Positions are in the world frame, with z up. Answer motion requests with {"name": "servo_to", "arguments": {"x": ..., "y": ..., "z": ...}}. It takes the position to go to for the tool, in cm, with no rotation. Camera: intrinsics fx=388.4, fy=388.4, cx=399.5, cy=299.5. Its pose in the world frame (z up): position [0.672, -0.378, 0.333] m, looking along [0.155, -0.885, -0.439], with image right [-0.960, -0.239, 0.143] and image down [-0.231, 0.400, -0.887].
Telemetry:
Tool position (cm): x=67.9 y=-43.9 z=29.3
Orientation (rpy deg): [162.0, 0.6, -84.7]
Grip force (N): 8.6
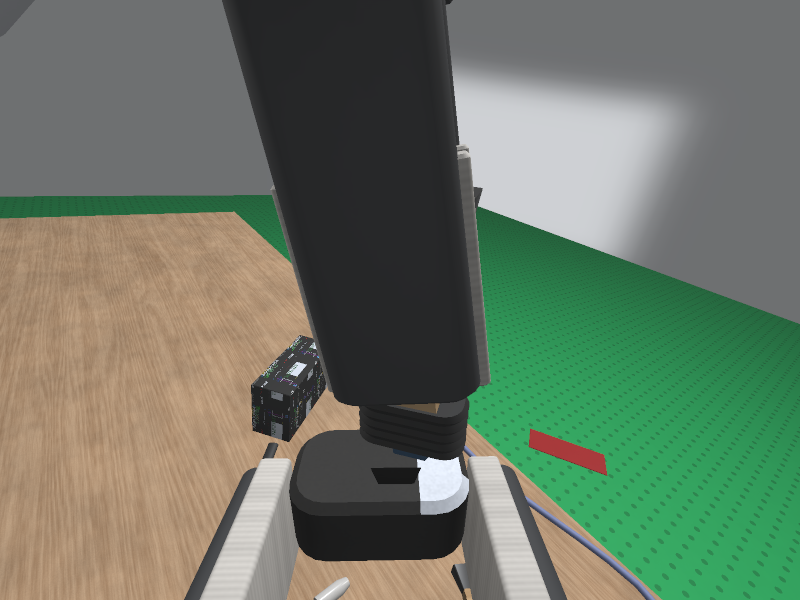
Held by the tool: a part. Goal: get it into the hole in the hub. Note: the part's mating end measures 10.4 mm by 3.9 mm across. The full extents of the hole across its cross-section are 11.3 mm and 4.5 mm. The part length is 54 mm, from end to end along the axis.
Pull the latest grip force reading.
8.6 N
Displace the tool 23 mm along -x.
{"name": "servo_to", "arguments": {"x": 65.6, "y": -43.9, "z": 29.3}}
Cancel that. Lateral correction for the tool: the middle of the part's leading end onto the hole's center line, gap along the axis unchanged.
{"name": "servo_to", "arguments": {"x": 68.2, "y": -43.7, "z": 29.3}}
